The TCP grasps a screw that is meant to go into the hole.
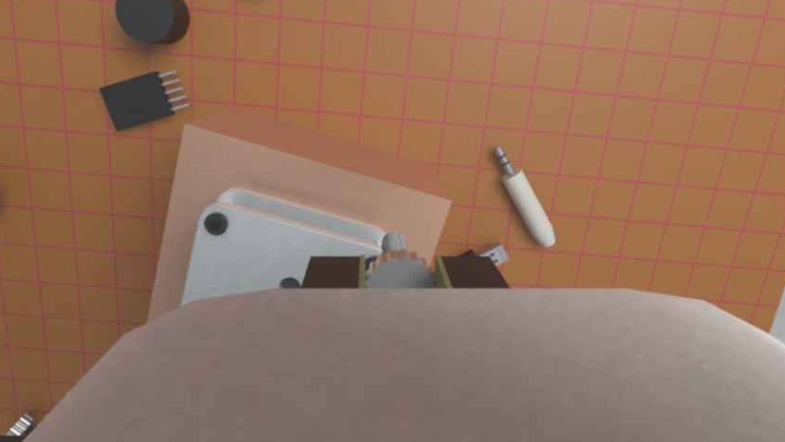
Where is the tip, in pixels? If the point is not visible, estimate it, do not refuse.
[393, 242]
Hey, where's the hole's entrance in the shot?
[289, 287]
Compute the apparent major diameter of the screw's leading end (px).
23 px
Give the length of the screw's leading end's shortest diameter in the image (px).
22 px
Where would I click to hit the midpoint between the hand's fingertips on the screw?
[399, 297]
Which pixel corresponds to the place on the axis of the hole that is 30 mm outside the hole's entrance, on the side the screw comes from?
[273, 336]
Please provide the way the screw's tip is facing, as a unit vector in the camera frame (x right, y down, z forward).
[-0.01, -0.28, 0.96]
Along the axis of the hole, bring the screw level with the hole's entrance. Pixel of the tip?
[390, 221]
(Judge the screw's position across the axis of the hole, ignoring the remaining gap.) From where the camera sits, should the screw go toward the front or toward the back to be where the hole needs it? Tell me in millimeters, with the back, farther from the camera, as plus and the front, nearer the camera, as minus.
+25 mm
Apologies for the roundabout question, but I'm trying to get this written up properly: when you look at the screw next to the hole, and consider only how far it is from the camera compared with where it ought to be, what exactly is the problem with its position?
It's too close to the camera
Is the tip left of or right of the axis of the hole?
Right
